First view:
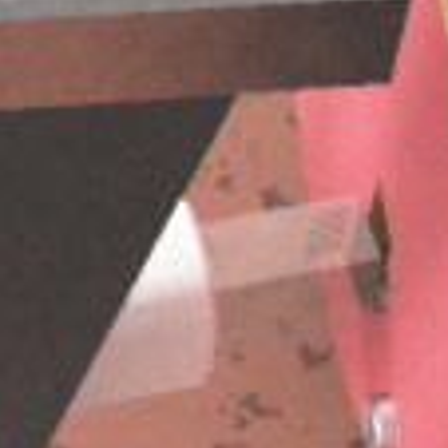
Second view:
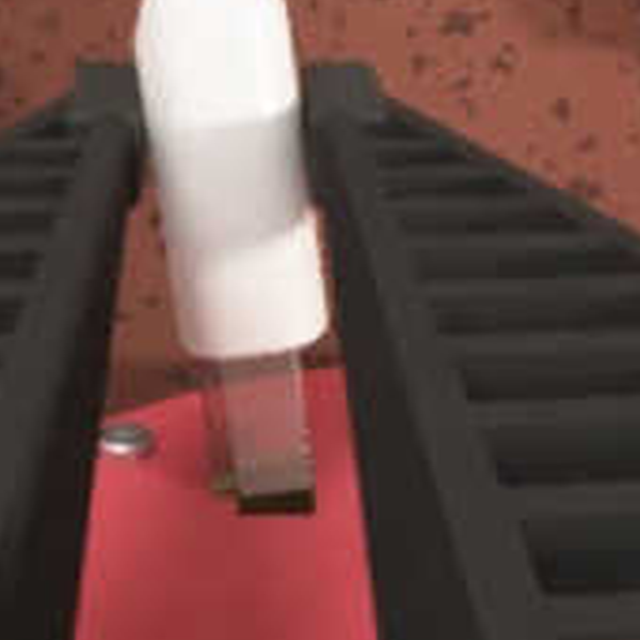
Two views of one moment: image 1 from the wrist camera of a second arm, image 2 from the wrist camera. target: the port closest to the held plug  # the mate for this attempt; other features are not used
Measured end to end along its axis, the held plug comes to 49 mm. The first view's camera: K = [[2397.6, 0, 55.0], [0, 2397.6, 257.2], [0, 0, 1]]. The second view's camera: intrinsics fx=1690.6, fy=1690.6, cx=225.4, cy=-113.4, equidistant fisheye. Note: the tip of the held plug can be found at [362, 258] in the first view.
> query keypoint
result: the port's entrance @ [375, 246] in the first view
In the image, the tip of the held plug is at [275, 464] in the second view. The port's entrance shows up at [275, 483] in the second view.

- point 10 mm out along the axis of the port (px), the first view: [261, 254]
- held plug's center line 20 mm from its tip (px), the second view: [246, 268]
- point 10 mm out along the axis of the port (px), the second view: [276, 386]
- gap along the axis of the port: 0.0009 m
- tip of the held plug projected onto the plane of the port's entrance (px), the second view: [274, 473]
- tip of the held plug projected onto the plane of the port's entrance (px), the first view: [372, 258]
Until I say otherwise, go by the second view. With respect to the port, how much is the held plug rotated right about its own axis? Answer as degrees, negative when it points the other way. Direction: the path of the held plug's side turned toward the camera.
0
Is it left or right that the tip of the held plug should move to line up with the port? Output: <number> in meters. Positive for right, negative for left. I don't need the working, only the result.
0.0001
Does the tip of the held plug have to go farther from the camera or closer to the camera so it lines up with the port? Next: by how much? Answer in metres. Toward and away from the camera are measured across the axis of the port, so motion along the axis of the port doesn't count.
0.0020 m closer
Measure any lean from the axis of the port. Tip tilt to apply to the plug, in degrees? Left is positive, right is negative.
+8°
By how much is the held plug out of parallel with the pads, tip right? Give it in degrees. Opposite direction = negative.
8
